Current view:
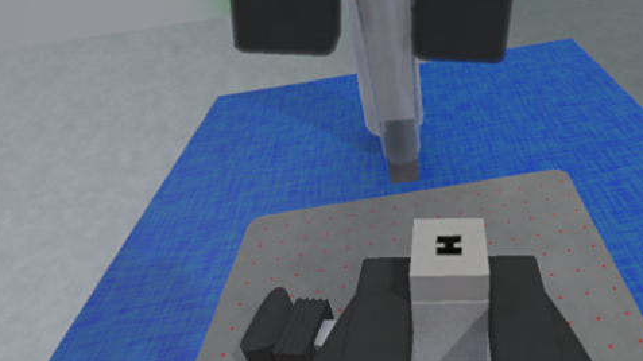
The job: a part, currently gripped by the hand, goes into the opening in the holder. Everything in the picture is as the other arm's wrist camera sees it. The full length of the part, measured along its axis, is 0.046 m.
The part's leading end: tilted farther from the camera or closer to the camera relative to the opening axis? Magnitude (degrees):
Farther, 3 degrees
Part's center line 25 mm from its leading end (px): [385, 11]
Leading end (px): [404, 173]

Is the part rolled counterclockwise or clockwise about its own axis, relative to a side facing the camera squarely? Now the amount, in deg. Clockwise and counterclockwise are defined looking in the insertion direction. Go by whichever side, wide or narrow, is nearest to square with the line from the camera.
Clockwise, 4 degrees

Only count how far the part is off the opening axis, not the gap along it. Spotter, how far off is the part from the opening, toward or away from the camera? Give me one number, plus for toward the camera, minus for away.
+7.6 mm

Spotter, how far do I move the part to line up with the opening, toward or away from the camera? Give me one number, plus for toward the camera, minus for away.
-7.6 mm
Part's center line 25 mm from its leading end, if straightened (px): [393, 6]
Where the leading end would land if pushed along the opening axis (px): [411, 282]
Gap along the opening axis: 2.24 cm

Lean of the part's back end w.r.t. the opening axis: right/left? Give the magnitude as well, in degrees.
Left, 2 degrees

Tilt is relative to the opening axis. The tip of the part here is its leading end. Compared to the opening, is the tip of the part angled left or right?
Right.
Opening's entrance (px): [449, 245]
